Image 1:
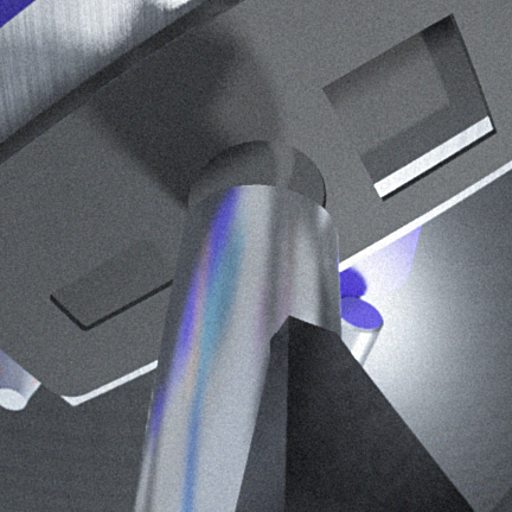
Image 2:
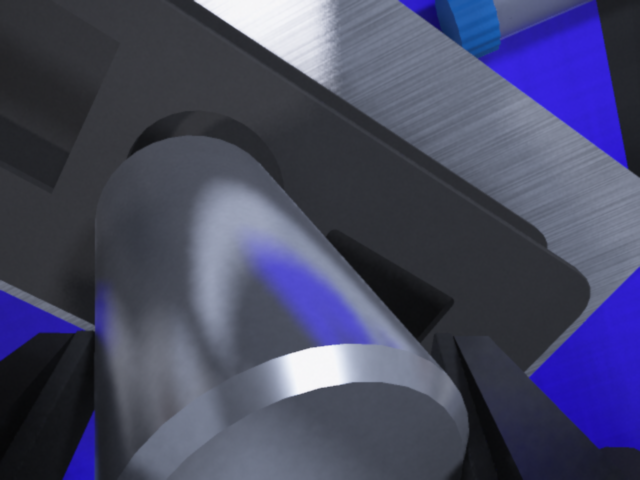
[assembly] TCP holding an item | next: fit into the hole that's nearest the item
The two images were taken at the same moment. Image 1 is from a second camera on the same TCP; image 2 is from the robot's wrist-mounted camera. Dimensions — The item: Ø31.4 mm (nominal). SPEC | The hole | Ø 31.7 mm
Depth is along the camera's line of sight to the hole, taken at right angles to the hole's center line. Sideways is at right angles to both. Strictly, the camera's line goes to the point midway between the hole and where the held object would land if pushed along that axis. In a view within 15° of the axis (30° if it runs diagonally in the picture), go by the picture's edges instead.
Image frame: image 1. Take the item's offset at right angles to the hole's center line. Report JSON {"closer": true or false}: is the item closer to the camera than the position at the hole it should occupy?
{"closer": true}

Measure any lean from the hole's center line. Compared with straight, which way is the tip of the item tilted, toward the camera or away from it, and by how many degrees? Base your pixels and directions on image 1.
Toward the camera, 15°

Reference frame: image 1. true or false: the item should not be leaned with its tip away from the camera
false

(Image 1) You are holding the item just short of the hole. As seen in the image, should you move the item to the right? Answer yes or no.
Yes

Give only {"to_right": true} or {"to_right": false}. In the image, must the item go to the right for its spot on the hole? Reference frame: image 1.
{"to_right": true}

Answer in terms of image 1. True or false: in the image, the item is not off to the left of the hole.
False

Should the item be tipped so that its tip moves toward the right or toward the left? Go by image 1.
Its tip should move toward the left.

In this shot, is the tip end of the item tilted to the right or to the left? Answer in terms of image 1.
It's tilted to the right.
